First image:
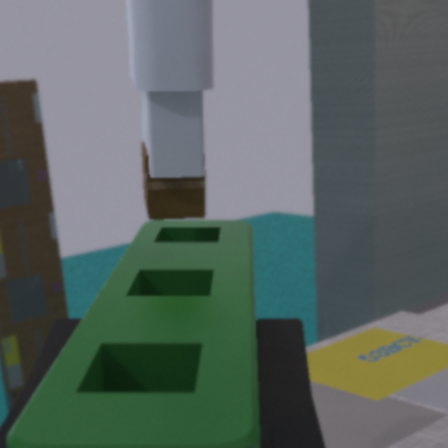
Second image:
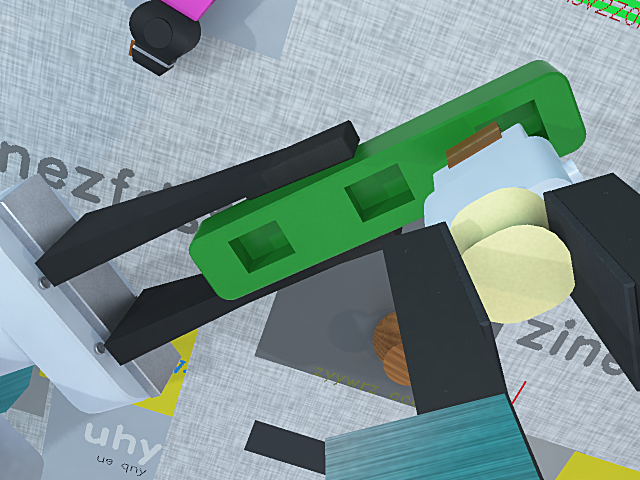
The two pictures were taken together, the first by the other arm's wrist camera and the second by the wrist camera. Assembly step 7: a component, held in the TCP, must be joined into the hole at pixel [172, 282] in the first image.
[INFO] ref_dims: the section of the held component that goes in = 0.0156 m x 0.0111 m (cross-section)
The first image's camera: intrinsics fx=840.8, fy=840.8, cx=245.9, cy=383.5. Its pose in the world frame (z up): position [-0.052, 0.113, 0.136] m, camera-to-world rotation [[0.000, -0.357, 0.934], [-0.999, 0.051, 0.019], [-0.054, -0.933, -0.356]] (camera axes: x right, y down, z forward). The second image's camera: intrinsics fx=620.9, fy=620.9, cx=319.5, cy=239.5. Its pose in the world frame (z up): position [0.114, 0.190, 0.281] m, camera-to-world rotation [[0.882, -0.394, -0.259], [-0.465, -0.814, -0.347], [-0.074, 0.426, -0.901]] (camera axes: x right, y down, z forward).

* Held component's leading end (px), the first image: (174, 209)
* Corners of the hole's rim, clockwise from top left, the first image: (139, 269), (214, 269), (210, 295), (125, 295)
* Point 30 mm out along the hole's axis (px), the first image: (166, 93)
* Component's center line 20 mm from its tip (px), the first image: (170, 105)
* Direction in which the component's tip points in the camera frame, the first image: [0.00, 0.90, 0.43]
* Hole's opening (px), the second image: (379, 193)
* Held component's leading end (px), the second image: (480, 150)
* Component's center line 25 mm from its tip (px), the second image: (490, 188)
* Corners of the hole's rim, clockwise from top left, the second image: (343, 187), (397, 162), (415, 199), (363, 222)
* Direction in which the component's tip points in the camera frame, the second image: [0.12, -0.50, 0.86]
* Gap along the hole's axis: 7 mm
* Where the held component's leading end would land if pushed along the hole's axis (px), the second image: (476, 142)
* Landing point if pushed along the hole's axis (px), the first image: (175, 243)
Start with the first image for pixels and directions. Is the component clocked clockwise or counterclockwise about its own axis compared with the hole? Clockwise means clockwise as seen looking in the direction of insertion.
Counterclockwise
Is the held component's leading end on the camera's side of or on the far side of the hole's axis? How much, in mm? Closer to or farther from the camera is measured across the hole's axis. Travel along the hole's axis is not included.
32 mm to the far side
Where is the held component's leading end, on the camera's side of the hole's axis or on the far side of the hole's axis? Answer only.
Far side
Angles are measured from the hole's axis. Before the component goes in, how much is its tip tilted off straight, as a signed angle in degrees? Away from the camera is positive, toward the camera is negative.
+5°
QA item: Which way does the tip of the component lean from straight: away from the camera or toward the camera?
The tip leans 5° away from the camera.
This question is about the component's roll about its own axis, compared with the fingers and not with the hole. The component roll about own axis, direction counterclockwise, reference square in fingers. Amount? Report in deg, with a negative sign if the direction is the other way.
19
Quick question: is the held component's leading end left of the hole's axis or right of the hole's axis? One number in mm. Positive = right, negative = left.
1
